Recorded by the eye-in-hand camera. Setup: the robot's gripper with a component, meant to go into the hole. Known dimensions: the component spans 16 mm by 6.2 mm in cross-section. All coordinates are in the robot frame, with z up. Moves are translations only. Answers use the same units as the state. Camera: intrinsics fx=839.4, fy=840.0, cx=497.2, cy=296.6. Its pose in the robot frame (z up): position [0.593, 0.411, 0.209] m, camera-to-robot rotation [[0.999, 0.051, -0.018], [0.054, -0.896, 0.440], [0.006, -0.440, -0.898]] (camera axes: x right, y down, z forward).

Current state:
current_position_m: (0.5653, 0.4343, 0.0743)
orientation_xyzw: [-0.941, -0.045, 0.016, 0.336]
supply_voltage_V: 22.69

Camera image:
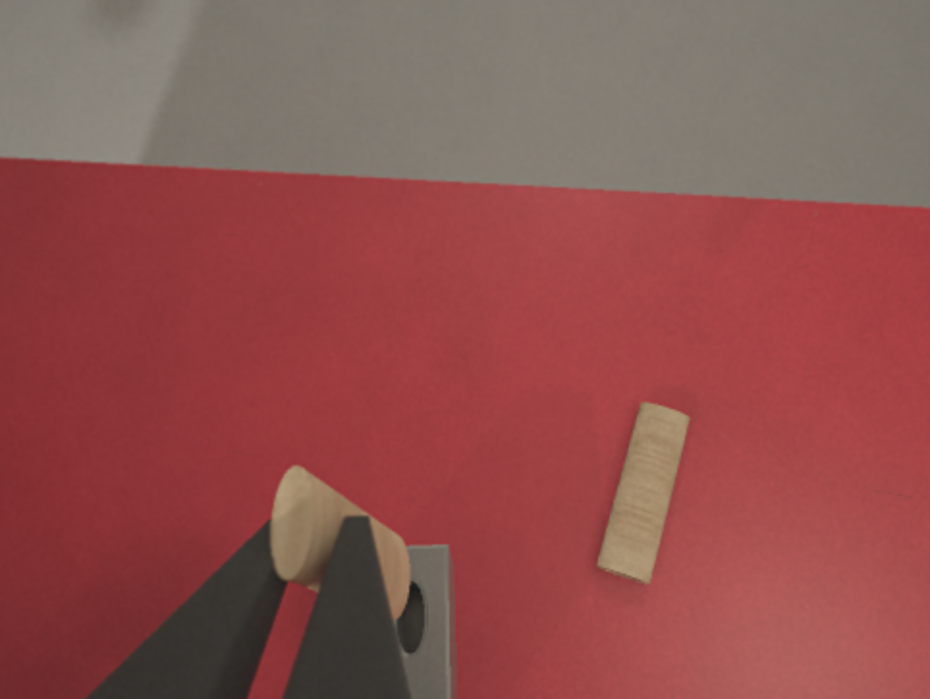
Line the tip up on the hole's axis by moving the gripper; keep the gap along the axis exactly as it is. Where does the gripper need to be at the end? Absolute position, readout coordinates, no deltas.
(0.5648, 0.4309, 0.0743)
